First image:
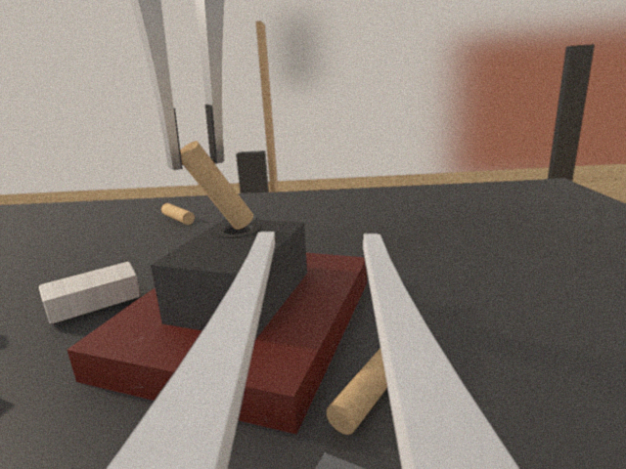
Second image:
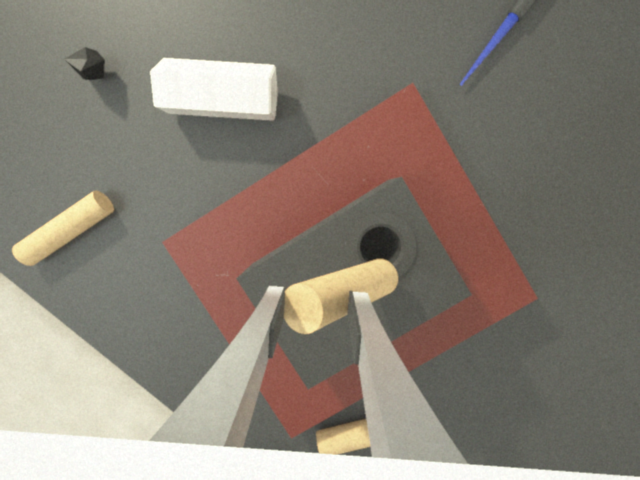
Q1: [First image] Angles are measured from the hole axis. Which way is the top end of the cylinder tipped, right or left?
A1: It's tipped left.
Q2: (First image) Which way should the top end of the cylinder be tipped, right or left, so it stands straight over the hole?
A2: It should be tipped right.
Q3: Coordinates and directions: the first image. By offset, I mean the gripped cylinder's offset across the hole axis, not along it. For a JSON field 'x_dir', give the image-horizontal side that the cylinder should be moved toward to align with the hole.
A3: left
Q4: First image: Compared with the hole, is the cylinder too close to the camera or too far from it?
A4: Too close
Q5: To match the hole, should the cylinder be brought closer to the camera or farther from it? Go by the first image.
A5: Farther
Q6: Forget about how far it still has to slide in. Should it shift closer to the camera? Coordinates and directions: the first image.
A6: No
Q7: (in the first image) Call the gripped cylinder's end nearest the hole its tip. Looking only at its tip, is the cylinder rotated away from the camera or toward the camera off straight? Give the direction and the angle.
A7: Away from the camera, 15°
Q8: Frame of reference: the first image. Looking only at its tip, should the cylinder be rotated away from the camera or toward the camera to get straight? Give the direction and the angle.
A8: Toward the camera, 15°
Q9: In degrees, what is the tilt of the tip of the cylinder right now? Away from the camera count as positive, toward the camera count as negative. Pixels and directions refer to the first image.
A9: +15°
